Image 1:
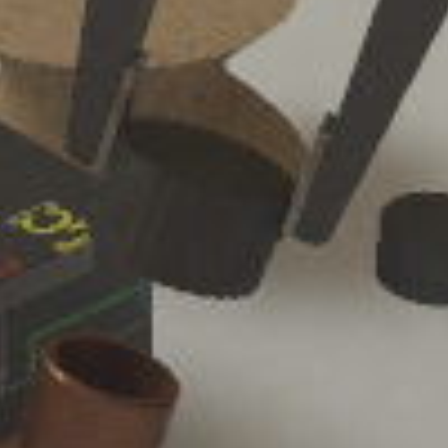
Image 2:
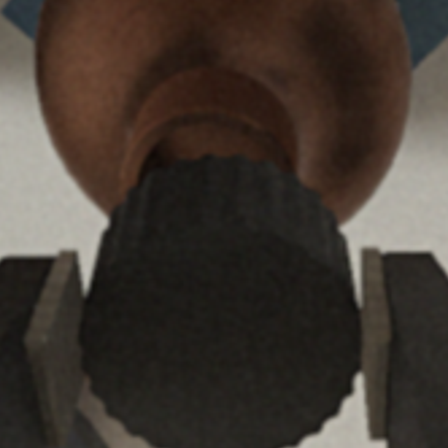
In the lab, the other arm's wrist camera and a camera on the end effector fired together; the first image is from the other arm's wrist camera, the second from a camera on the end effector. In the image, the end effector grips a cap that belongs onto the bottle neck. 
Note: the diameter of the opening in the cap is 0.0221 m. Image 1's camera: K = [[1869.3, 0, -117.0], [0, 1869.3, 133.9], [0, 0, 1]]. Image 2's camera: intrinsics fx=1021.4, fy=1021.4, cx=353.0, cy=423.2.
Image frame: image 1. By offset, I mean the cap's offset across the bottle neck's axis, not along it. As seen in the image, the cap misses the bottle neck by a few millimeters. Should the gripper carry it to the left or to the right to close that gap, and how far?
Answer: To the left, 3 mm
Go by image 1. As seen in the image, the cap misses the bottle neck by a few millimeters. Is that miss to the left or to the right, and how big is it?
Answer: To the right, 3 mm
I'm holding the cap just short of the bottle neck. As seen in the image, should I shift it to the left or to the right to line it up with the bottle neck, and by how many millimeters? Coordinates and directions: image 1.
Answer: To the left, 3 mm
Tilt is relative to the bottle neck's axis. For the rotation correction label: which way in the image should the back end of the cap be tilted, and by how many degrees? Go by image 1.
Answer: Left, 2°
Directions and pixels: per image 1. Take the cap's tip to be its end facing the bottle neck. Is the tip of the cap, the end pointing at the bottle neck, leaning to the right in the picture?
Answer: No
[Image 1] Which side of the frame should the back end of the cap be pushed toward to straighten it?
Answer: Left
